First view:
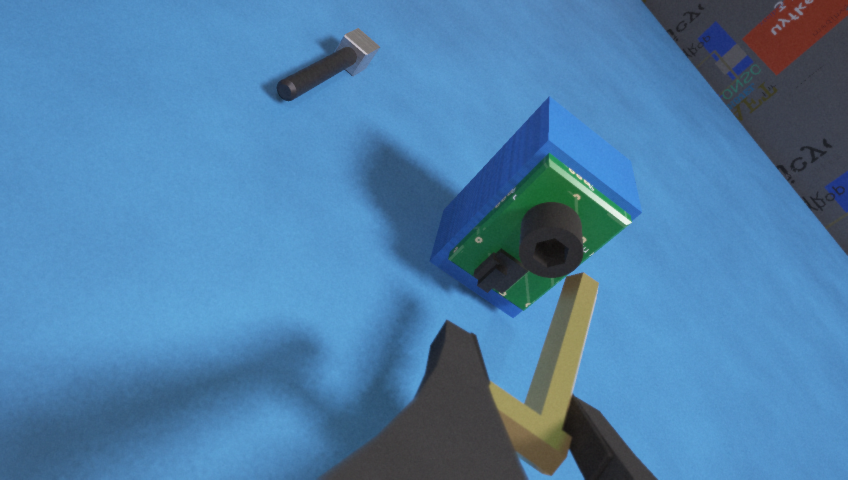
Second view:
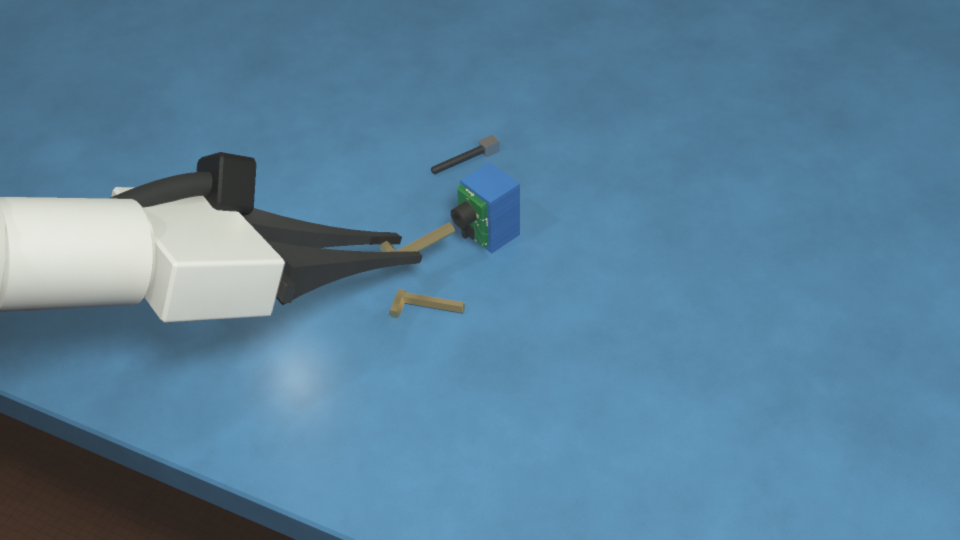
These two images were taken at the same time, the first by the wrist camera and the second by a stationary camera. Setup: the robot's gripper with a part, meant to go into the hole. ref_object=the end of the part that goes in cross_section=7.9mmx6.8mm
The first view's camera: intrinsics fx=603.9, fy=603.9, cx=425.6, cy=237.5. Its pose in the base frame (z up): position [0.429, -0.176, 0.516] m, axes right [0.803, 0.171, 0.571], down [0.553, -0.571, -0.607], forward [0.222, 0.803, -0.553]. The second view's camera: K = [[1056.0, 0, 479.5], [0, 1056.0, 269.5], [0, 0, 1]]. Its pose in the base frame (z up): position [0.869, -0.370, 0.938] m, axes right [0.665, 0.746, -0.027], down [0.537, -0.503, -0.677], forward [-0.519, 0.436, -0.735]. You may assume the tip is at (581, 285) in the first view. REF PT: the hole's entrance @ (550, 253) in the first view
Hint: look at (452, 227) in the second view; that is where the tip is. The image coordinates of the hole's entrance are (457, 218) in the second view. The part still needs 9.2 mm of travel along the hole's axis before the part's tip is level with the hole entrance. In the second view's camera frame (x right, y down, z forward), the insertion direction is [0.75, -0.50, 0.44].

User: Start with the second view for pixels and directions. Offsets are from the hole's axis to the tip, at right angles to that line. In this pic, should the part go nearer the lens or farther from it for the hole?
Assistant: Farther
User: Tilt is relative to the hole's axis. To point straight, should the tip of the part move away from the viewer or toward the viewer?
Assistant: away
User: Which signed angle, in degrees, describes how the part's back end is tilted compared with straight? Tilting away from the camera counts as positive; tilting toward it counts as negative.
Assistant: +11°
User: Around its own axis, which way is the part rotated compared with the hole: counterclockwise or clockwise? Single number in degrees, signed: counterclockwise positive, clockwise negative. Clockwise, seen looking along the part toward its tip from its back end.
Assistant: 8
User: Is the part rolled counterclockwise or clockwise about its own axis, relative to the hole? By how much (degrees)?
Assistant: 8° counterclockwise
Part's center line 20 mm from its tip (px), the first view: (563, 348)
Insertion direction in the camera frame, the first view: [0.17, -0.57, 0.80]
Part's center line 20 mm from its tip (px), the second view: (425, 241)
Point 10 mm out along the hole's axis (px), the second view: (445, 226)
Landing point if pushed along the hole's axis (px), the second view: (463, 220)
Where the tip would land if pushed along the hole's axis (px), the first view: (580, 259)
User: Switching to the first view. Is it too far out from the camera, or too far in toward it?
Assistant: Too far out from the camera, 2 mm.
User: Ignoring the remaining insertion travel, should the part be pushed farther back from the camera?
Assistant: No.
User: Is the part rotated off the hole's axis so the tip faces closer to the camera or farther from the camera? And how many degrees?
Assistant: 3° farther
